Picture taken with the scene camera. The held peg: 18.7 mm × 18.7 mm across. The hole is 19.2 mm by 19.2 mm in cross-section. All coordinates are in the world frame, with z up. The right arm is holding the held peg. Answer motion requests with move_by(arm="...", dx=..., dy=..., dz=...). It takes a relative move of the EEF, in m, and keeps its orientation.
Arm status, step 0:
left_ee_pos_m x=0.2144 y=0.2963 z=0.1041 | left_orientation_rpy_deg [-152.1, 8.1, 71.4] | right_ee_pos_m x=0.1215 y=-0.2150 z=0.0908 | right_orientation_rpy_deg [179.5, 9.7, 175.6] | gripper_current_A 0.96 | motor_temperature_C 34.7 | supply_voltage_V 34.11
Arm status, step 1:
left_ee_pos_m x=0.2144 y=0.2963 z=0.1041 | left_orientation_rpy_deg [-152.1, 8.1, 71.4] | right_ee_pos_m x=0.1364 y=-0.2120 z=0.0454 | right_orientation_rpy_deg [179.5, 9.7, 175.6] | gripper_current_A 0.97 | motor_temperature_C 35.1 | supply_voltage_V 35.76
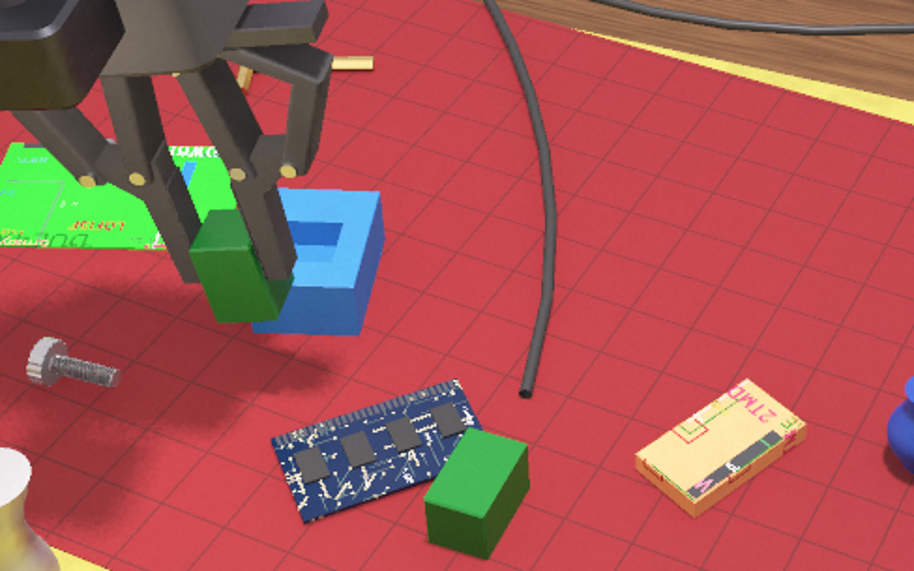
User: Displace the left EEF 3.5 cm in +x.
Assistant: move_by(arm="left", dx=0.0350, dy=0.0000, dz=0.0000)
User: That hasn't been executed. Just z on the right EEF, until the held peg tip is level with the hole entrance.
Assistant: move_by(arm="right", dx=0.0000, dy=0.0000, dz=-0.0097)
